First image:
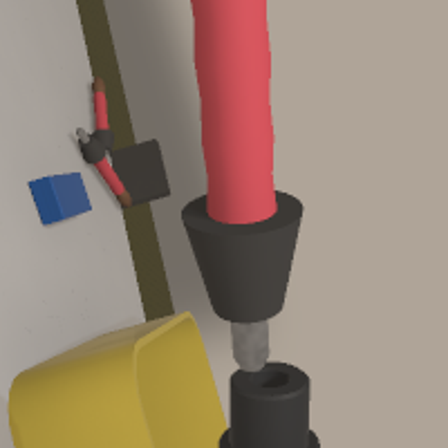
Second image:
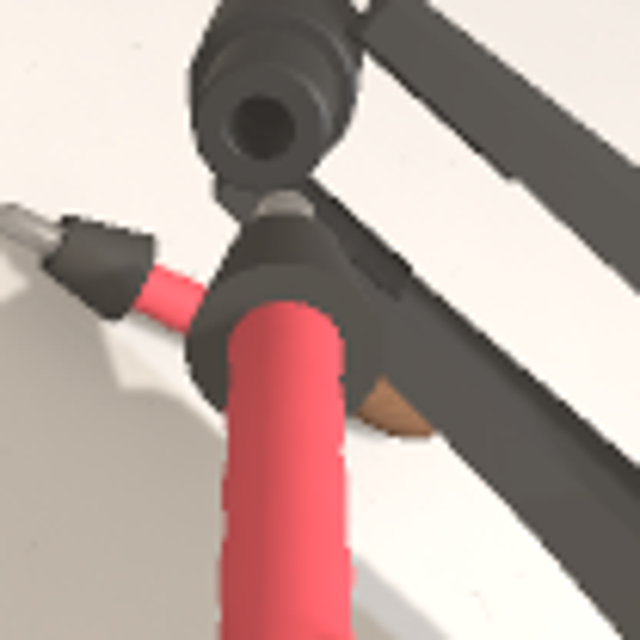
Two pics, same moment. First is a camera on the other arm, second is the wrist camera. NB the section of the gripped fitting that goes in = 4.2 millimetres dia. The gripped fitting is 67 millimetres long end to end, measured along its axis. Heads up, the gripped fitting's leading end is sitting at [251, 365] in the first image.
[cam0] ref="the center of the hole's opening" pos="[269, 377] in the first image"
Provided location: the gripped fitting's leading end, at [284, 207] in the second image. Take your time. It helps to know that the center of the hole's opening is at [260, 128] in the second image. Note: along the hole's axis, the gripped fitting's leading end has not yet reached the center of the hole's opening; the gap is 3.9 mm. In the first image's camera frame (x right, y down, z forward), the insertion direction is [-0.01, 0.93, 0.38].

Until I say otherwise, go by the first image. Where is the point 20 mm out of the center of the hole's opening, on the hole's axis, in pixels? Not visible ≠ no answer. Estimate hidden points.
[271, 218]

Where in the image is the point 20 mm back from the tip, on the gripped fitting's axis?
[241, 201]

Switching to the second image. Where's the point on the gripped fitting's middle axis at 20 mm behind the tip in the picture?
[285, 359]

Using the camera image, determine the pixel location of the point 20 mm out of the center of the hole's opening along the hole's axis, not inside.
[230, 227]

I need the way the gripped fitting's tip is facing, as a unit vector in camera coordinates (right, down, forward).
[0.01, -0.46, 0.89]

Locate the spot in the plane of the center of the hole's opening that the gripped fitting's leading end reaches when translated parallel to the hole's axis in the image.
[289, 189]

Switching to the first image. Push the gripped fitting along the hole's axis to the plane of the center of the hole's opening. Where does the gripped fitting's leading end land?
[251, 395]

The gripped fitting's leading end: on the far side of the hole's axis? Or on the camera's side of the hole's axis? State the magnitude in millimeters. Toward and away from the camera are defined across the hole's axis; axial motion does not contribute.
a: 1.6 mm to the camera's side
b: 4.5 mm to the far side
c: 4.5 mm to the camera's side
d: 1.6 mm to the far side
c

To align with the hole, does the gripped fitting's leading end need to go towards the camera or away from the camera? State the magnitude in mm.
4.5 mm away

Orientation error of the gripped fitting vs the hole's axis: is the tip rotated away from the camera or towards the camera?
away

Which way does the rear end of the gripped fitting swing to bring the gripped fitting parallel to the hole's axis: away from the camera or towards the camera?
away

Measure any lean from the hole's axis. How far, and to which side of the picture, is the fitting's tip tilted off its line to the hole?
2.8° to the right

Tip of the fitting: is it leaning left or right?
Right.
